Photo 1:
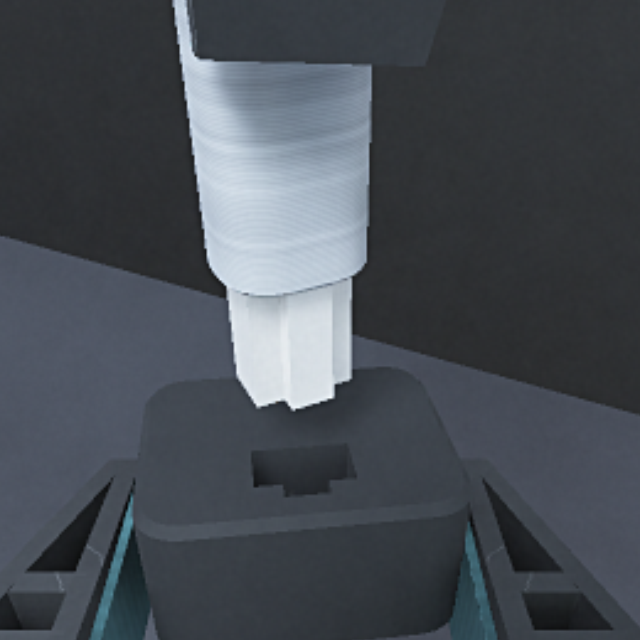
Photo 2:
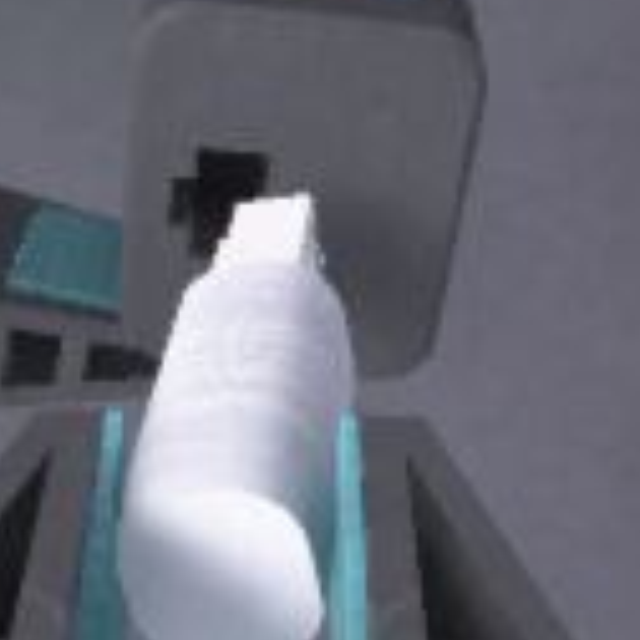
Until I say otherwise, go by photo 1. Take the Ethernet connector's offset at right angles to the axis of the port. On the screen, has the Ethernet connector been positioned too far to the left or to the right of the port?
It has been positioned too far to the left.

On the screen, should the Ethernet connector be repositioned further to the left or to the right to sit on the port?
It should be repositioned further to the right.

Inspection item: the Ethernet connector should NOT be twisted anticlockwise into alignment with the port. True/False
True

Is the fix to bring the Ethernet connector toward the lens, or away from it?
Toward the lens, 5.5 mm.

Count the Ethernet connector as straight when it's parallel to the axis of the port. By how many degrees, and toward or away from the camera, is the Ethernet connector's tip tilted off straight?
6 degrees, away from the camera.

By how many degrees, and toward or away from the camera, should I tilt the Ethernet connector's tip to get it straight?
6 degrees, toward the camera.

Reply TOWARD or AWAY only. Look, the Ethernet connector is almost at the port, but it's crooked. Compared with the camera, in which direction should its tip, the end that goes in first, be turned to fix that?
TOWARD
